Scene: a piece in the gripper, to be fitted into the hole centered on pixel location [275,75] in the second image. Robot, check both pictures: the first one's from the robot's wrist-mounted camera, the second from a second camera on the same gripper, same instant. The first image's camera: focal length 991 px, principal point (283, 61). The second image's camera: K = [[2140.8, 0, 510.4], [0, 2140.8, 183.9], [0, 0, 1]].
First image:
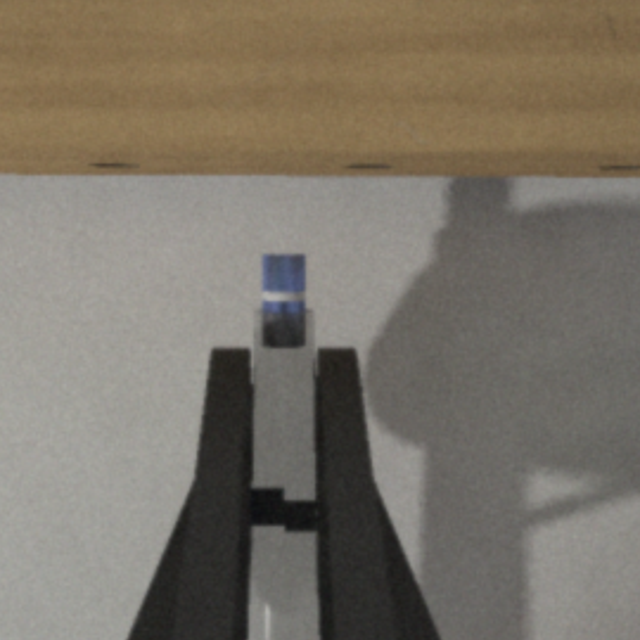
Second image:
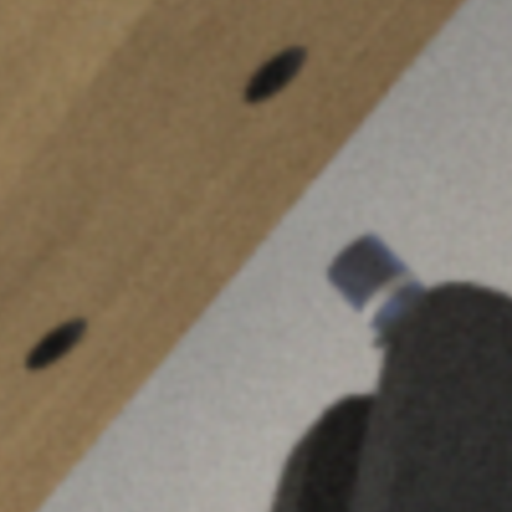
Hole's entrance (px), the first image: (369, 166)
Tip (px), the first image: (284, 254)
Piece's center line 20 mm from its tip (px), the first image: (284, 490)
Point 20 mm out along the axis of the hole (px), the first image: (371, 420)
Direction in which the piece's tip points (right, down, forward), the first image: [0.00, -0.99, 0.14]
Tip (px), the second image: (350, 255)
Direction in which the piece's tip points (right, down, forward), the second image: [-0.67, -0.70, 0.26]
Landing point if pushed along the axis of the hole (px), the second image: (271, 166)
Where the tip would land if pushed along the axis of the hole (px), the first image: (284, 171)

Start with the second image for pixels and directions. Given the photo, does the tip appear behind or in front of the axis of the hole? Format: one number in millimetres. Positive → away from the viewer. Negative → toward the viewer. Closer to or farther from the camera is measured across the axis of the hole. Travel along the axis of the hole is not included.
9.7

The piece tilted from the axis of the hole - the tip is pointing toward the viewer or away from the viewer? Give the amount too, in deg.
2° toward

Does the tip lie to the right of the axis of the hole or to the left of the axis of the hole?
Left

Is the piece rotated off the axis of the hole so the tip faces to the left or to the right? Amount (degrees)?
1° left

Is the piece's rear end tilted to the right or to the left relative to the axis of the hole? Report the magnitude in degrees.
1° right

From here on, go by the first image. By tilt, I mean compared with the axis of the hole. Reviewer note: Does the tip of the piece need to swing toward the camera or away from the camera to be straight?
The tip needs to swing 2° away from the camera.

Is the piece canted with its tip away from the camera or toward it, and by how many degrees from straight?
Tip toward the camera, 2°

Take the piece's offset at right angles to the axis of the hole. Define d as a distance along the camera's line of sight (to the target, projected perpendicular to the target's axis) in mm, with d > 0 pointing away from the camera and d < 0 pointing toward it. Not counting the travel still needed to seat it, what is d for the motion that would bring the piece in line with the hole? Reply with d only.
-7.3

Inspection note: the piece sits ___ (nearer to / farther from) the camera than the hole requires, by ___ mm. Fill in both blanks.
Farther from, 7.3 mm
